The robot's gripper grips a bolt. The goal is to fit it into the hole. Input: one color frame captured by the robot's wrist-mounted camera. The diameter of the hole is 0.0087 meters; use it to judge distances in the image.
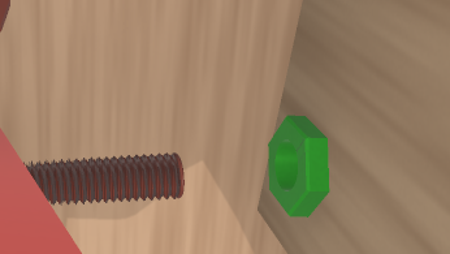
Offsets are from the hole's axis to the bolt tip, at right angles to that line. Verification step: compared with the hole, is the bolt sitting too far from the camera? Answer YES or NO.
YES

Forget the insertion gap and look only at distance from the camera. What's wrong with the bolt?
Too far from the camera.

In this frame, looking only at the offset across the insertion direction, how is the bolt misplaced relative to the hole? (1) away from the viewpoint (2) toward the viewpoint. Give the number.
1

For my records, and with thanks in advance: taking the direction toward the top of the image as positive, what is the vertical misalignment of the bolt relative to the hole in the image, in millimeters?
-2.2 mm

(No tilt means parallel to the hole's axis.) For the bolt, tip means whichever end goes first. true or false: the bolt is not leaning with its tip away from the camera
true

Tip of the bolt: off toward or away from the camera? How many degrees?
Toward, 4°

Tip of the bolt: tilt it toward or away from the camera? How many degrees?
Away, 4°

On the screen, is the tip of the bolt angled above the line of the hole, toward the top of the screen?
Yes
